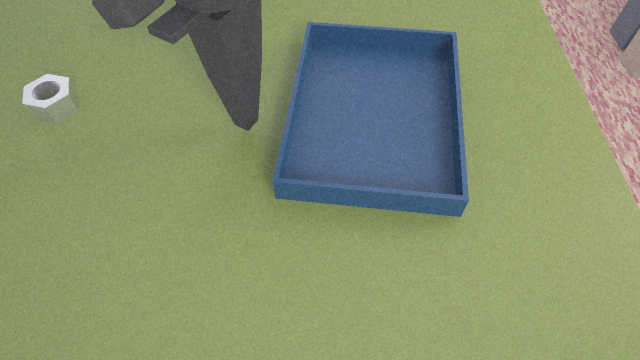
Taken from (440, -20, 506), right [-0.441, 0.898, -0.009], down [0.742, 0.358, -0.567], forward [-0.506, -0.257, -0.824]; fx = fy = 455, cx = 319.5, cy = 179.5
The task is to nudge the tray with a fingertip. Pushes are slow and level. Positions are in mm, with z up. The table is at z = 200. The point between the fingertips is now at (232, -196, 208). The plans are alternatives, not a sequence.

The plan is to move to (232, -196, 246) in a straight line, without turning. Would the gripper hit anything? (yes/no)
no

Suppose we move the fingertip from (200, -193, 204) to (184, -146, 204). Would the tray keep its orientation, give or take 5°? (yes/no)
yes

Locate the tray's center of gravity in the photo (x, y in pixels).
(374, 111)

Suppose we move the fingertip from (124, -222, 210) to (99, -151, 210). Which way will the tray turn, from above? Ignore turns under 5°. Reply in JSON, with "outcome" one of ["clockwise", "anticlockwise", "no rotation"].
{"outcome": "clockwise"}

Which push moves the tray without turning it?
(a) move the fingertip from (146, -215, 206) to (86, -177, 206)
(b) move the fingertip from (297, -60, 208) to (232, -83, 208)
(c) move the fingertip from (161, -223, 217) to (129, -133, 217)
(b)

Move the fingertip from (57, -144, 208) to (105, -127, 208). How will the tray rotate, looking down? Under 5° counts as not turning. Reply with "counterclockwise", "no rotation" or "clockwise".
no rotation

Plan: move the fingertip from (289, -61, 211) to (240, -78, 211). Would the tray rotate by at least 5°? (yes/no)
no

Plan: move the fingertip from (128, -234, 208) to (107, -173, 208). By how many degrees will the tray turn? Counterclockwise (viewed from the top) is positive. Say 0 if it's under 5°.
-13

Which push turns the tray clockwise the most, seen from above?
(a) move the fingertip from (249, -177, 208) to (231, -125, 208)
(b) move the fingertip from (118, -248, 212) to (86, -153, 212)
(b)

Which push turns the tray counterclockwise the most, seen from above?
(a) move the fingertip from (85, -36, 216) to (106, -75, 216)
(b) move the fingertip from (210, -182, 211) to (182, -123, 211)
(a)
